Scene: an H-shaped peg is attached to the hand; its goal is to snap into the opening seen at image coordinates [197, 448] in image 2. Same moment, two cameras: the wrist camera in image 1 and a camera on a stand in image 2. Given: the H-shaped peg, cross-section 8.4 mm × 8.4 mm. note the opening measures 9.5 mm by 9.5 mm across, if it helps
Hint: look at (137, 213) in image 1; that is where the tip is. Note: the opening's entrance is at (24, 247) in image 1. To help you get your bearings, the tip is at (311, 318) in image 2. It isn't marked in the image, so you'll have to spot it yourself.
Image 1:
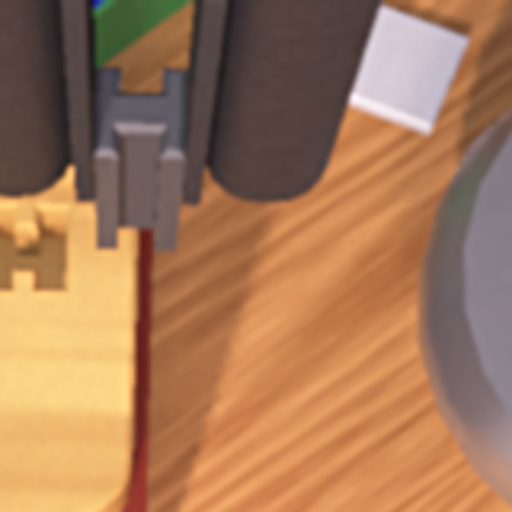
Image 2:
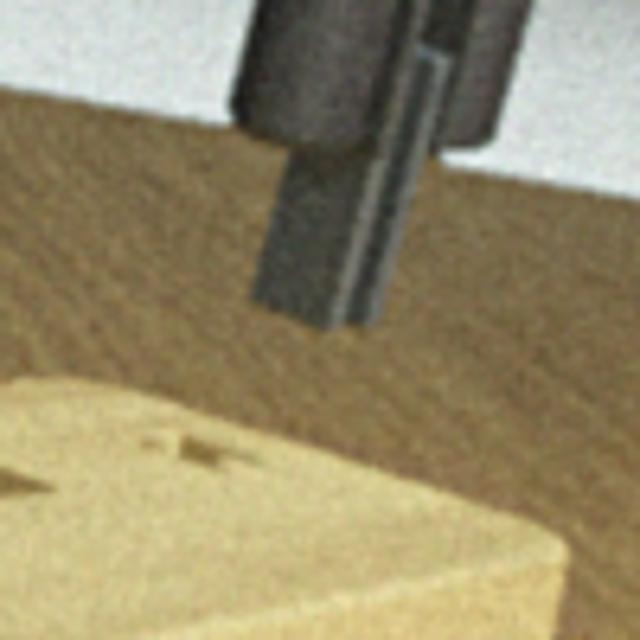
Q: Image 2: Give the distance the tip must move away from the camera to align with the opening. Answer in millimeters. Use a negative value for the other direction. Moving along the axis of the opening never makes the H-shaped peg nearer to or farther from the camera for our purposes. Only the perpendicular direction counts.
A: -10.3

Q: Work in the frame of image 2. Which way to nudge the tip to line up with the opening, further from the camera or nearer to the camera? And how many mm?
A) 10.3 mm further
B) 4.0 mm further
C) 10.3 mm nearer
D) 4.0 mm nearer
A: C

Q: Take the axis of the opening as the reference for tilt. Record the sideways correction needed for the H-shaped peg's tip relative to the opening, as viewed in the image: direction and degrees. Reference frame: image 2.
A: Right, 4°

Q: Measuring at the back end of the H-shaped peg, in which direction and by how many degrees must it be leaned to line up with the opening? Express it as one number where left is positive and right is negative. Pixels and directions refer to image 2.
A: +4°

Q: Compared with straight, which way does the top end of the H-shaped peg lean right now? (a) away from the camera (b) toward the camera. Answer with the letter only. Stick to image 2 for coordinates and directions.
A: b

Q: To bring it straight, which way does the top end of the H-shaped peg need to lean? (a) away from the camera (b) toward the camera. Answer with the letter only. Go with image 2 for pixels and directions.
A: a

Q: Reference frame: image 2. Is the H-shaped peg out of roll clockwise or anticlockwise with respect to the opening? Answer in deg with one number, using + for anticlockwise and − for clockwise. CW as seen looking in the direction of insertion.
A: 0
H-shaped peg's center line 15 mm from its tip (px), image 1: (139, 154)
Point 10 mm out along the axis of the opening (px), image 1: (20, 206)
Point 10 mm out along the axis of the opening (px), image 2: (222, 329)
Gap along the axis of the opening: 10.7 mm
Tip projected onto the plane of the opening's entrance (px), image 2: (286, 440)
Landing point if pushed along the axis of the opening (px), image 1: (135, 256)
